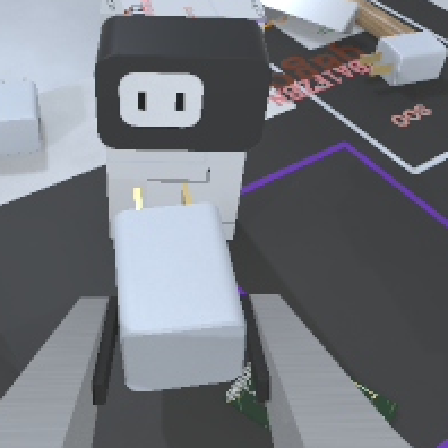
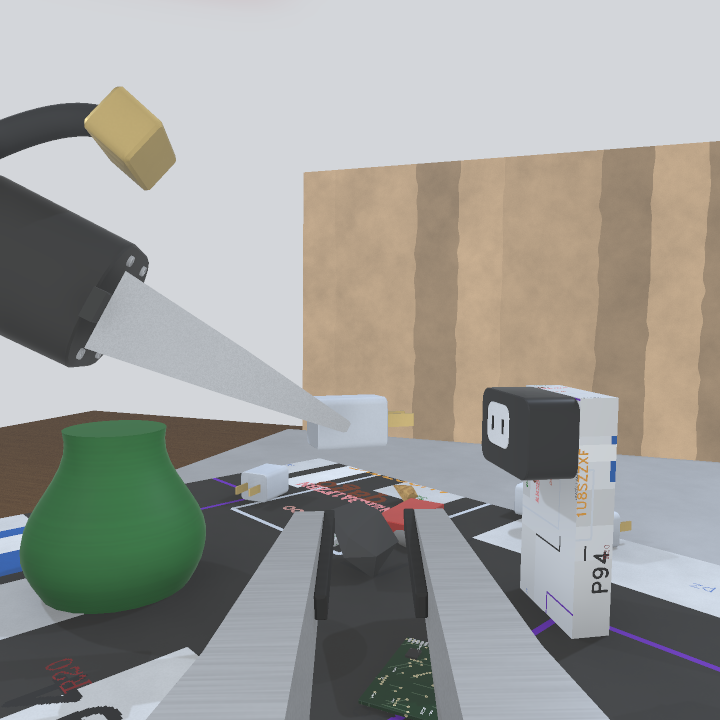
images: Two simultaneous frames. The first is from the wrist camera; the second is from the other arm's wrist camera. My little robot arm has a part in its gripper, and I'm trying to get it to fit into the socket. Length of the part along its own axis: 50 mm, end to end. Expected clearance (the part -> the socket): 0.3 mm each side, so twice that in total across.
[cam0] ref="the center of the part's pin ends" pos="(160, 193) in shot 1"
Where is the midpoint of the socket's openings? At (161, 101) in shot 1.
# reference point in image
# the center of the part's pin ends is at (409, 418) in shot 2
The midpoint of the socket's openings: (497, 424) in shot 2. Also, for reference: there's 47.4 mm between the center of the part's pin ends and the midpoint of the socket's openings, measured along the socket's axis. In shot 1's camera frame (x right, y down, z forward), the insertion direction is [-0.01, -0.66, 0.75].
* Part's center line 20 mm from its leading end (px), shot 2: (371, 419)

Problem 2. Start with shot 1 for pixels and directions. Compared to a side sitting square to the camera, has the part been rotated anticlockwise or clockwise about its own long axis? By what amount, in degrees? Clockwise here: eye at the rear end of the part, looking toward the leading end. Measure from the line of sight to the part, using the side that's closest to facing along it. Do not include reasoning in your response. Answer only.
4 degrees clockwise

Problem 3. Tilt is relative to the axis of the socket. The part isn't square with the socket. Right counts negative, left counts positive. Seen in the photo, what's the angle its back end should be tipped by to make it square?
6°

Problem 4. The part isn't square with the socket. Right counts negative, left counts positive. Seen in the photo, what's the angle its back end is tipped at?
-6°
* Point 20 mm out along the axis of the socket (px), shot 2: (460, 425)

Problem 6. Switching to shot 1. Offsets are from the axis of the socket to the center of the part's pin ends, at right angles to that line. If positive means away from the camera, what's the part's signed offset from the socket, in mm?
-4.3 mm

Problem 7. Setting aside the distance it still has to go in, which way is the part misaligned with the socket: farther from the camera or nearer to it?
Nearer
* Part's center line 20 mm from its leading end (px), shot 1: (169, 250)
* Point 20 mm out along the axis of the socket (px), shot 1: (160, 140)
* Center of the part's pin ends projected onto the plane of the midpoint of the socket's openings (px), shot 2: (498, 416)
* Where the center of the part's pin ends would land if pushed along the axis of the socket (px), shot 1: (161, 90)

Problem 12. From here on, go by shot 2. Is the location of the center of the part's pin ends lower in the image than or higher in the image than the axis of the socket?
Higher

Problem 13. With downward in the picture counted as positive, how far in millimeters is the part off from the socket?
-4.3 mm
